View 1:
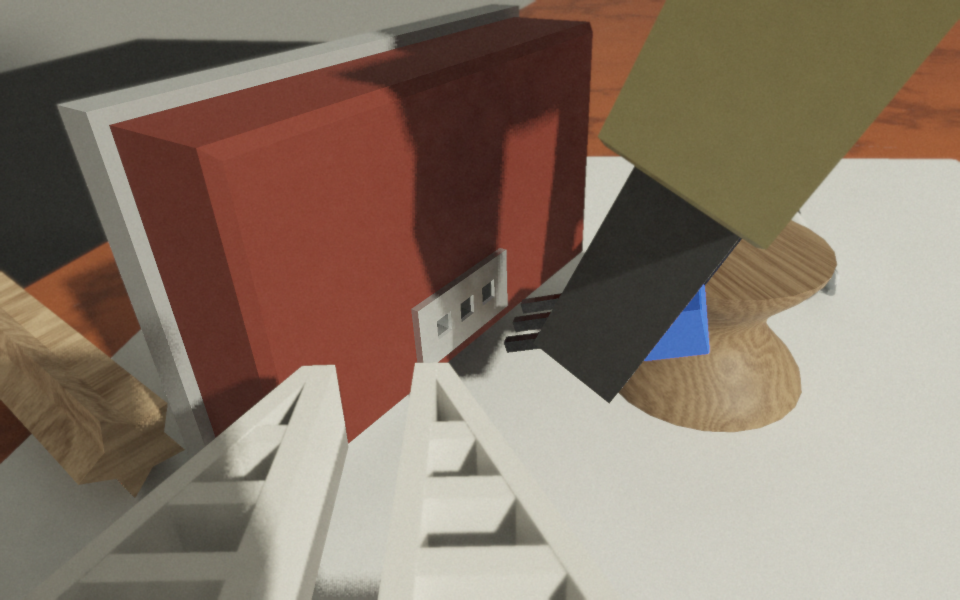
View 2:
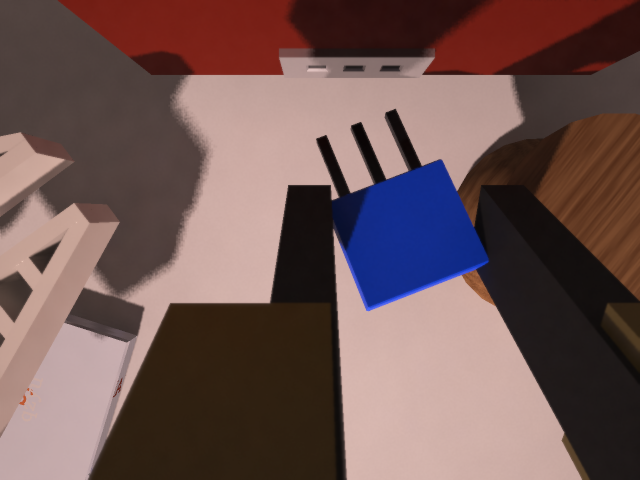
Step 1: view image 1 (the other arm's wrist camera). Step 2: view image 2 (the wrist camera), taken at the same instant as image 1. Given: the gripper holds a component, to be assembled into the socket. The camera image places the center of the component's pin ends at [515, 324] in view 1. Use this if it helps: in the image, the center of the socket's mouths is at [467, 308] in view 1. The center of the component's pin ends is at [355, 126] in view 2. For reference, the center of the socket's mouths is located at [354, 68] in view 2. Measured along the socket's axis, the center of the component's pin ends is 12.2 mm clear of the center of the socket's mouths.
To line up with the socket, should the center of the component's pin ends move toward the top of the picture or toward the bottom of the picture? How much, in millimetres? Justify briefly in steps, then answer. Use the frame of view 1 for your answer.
Tip at [515, 324], socket at [467, 308]
Gap along the axis ≈ 12.2 mm
Pushed straight in, it lands at [468, 308]
Its miss has a component of 0.7 px toward the top of the picture
Scale that way ≈ 4.57 px/mm
Offset = 0.7 / 4.57 = 0.2 mm
Answer: 0.2 mm down
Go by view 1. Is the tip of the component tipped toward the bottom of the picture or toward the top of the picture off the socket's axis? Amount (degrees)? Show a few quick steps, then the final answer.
Tip at [515, 324]
30 mm back along its center line: [661, 304]
If it were straight, that would be at [650, 372]
The difference has a component of 69.4 px toward the top of the picture
At about 5.28 px/mm, that's 69.4 / 5.28 = 13.1 mm
Its tail end leans asin(13.1 / 30) = 26° that way, so its tip points toward the bottom of the picture
Answer: 26° down
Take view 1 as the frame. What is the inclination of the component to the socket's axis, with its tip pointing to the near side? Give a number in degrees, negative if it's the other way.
+7
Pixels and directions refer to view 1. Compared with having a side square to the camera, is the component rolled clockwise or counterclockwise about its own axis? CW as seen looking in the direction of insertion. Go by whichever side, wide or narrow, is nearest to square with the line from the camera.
Counterclockwise
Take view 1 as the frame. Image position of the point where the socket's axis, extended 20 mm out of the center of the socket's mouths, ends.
[546, 336]
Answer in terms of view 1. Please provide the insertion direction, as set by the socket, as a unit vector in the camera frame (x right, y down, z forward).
[-0.81, -0.28, 0.52]
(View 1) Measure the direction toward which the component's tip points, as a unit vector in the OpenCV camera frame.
[-0.92, 0.15, 0.36]
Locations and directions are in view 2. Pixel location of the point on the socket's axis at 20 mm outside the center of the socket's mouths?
[353, 162]
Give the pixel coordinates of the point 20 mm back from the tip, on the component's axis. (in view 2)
[391, 208]
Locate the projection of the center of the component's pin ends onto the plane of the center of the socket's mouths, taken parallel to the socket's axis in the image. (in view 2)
[356, 68]
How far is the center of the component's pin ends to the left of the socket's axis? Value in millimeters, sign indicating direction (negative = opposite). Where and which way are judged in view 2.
-0.4
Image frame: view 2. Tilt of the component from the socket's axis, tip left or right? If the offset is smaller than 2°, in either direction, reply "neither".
Left
